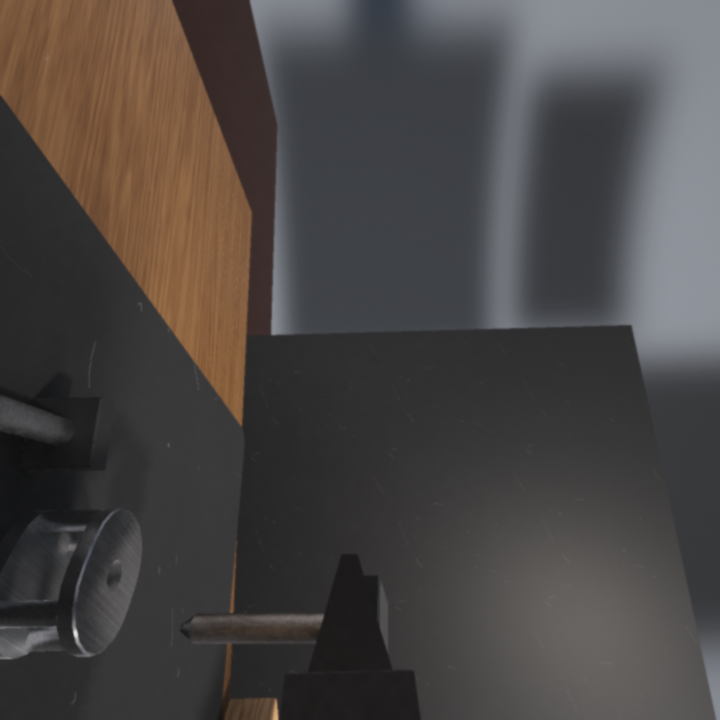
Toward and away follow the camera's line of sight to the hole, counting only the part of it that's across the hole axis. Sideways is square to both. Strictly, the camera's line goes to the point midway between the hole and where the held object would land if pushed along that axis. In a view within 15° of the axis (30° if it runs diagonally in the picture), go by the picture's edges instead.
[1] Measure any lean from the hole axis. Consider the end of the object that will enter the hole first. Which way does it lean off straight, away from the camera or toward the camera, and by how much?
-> Away from the camera, 9°

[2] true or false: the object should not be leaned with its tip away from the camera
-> true

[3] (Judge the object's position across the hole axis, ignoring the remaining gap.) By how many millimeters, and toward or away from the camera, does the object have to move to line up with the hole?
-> 13.4 mm toward the camera.

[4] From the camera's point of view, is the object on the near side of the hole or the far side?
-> The far side.

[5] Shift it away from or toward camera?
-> Toward

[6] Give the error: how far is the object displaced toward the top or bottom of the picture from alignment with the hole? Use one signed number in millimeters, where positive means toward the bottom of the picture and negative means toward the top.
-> +12.1 mm

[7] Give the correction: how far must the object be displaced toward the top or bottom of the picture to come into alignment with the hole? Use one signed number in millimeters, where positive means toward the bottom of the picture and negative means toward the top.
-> -12.1 mm
